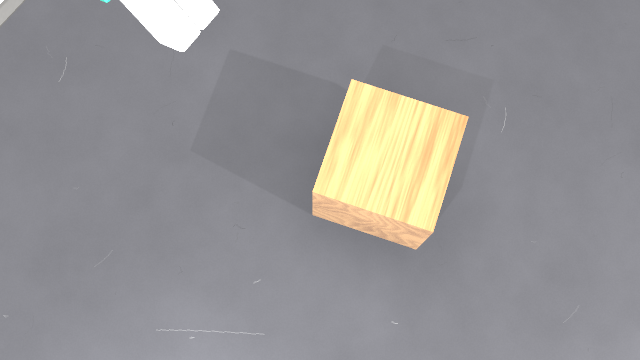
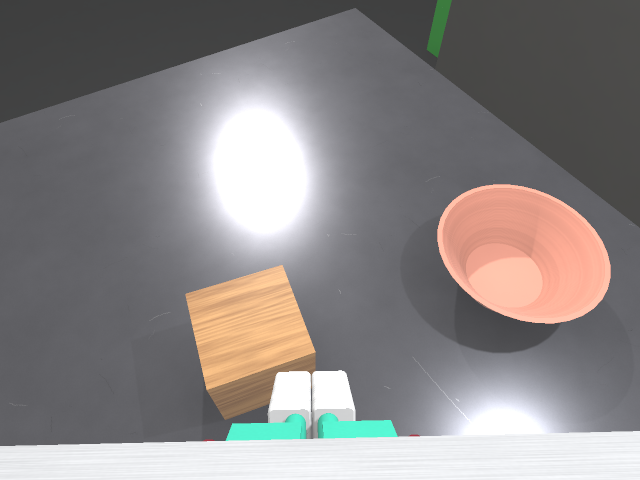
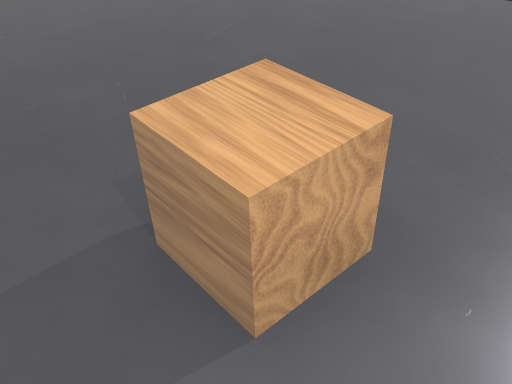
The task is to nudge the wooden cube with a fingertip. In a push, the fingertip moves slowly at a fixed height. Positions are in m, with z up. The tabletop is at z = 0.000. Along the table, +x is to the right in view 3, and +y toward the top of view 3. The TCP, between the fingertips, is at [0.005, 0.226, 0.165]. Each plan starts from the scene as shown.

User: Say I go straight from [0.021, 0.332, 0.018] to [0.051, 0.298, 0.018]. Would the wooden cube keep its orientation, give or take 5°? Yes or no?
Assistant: Yes

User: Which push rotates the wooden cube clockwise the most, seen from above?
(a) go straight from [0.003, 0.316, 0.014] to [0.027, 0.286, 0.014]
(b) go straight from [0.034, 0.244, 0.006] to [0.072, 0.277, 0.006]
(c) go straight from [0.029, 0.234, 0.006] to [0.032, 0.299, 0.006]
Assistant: (c)

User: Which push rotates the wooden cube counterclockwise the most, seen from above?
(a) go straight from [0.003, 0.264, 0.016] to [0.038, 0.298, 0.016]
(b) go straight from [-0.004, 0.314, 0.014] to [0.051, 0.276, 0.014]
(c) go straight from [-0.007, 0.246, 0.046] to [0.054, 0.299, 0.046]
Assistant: (b)

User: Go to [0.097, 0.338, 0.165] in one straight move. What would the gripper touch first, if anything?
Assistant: Nothing

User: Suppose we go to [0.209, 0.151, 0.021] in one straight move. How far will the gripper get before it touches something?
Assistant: All the way

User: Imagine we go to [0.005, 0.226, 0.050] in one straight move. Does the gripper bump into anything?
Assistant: No
